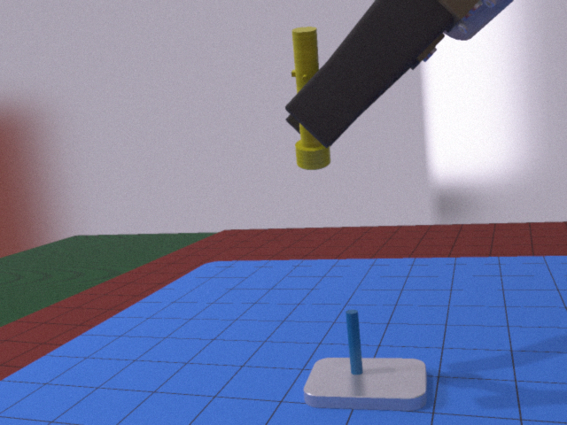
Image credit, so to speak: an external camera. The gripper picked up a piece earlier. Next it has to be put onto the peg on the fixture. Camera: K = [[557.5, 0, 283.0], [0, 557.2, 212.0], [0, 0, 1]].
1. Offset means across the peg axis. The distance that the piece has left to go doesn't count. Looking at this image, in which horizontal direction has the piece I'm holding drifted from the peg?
To the left.
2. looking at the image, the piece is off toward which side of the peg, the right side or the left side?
the left side
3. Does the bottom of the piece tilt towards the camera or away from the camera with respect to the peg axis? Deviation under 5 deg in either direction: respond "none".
Away
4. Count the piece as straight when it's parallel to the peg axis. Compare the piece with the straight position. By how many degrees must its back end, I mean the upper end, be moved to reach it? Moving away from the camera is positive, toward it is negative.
+22°
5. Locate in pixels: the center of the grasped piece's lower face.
[313, 162]
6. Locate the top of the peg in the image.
[351, 311]
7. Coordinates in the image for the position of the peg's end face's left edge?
[345, 312]
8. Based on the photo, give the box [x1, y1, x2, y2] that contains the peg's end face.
[345, 309, 357, 313]
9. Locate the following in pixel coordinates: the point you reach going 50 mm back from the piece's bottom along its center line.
[305, 49]
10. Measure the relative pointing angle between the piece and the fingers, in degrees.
55 deg
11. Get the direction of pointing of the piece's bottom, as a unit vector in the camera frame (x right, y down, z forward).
[0.09, 0.86, 0.51]
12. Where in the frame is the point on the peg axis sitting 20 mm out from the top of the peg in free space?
[348, 269]
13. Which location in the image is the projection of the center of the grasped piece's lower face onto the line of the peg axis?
[339, 160]
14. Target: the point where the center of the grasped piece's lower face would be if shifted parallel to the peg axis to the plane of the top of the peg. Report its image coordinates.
[327, 313]
